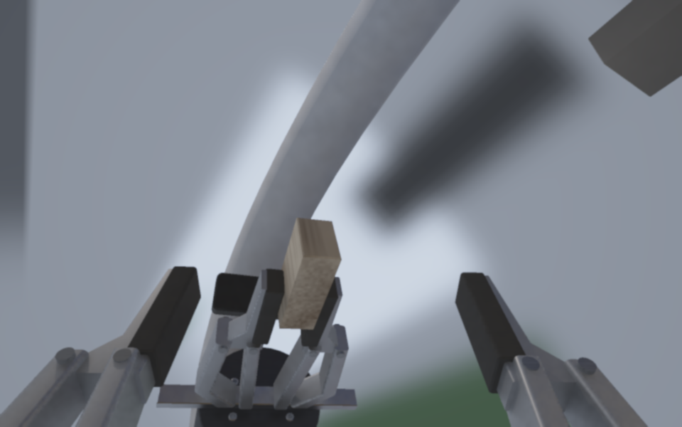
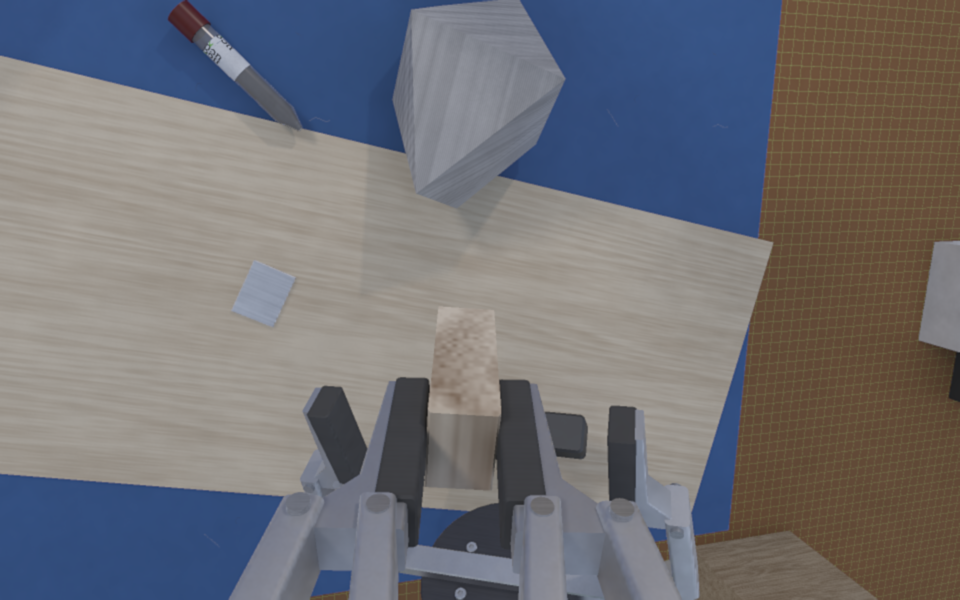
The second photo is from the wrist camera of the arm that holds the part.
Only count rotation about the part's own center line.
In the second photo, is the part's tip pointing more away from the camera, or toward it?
Away
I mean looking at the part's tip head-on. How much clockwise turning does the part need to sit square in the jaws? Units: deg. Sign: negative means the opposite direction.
3
